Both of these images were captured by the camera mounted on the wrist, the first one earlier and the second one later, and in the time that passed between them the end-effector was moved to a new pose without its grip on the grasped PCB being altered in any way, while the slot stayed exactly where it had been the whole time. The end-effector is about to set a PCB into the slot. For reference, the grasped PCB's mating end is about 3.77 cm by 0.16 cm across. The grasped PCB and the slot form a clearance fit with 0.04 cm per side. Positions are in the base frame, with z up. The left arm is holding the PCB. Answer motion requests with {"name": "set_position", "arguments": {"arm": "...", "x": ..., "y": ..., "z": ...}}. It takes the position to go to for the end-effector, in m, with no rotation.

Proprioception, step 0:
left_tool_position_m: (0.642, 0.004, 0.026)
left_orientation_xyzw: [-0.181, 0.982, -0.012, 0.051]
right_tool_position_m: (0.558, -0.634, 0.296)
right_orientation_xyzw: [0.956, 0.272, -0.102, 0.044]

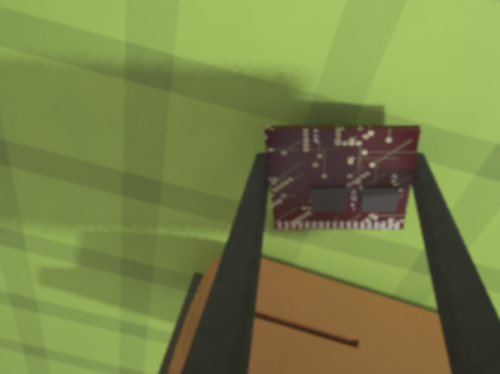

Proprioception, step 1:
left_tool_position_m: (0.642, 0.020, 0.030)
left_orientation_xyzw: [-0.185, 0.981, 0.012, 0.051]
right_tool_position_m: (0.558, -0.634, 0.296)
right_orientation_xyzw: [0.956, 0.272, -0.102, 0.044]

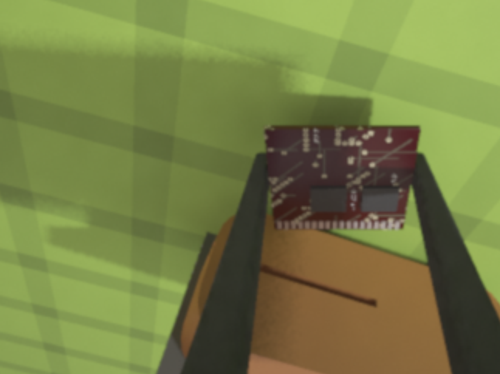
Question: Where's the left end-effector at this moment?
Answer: (0.642, 0.020, 0.030)
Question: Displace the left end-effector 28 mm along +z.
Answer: {"name": "set_position", "arguments": {"arm": "left", "x": 0.642, "y": 0.020, "z": 0.058}}
